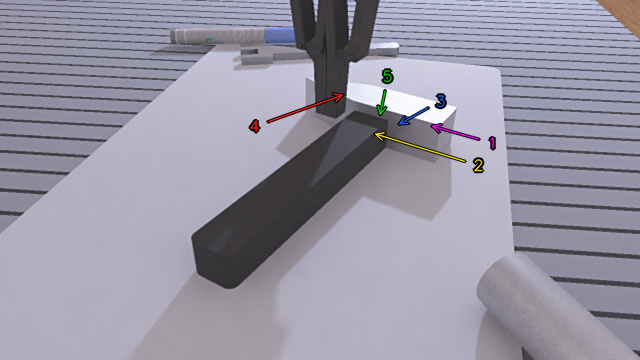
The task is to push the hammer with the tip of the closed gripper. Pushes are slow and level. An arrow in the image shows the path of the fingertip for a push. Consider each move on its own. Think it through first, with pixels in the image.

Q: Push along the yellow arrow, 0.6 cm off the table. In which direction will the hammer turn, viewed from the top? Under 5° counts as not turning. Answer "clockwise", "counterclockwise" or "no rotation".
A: Center of mass: [379, 122]
Path: [464, 161] to [375, 134]
Looking along the push, its line passes 0.1 cm left of the center of mass.
That leaves almost no lever to turn it.
Answer: no rotation

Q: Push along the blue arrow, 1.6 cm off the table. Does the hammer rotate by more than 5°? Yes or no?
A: Center of mass: [379, 122]
Path: [428, 107] to [399, 123]
Looking along the push, its line passes 1.3 cm left of the center of mass.
Pushing on the left turns it clockwise.
Answer: Yes

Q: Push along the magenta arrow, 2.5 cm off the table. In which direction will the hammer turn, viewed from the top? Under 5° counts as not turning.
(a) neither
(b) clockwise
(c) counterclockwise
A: Center of mass: [379, 122]
Path: [478, 139] to [432, 126]
The line of the push goes through the center of mass.
That leaves almost no lever to turn it.
Answer: a
